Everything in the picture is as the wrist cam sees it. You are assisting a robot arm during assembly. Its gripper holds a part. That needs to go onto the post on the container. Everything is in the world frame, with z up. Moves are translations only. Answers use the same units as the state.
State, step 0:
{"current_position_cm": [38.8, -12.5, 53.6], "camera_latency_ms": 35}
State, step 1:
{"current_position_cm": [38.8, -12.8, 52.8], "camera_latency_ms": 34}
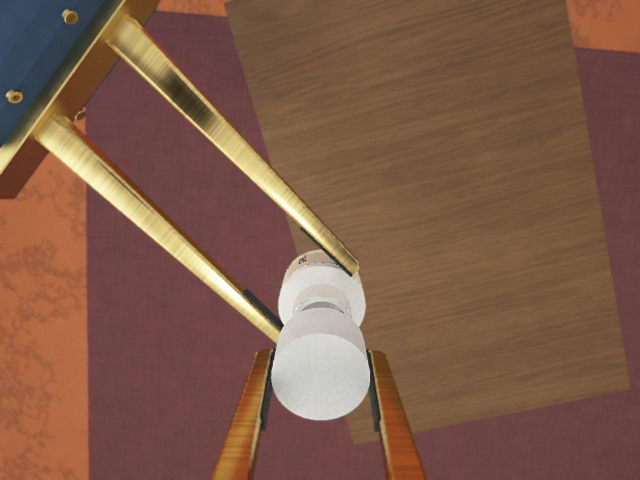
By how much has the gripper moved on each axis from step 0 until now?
[0.0, -0.3, -0.8]

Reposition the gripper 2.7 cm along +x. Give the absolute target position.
[41.5, -12.8, 52.8]
